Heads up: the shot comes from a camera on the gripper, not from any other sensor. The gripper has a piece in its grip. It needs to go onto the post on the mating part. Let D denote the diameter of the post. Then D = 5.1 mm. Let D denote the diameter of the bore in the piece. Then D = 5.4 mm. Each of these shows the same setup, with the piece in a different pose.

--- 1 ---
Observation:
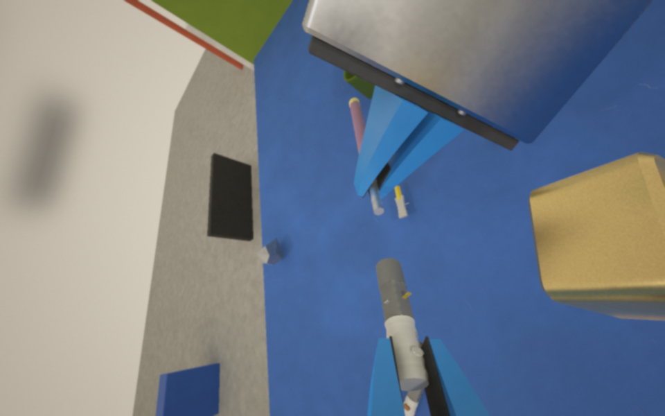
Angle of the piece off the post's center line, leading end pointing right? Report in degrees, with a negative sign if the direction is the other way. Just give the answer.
+1

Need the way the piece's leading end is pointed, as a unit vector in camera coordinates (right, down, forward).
[0.01, -0.60, 0.80]

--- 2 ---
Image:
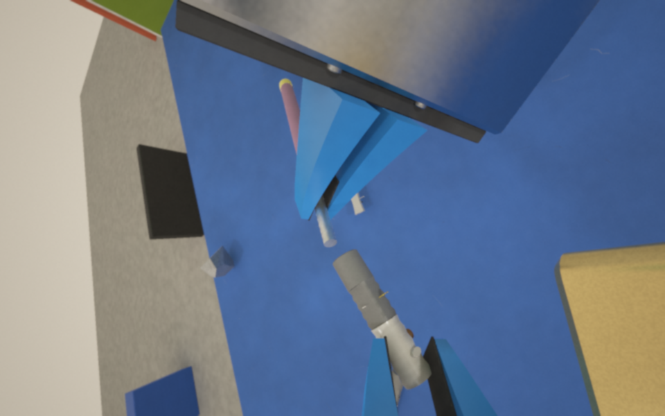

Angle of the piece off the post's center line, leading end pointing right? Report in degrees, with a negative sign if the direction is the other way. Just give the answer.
-14

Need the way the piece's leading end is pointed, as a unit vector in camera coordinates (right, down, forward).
[-0.50, -0.78, 0.38]
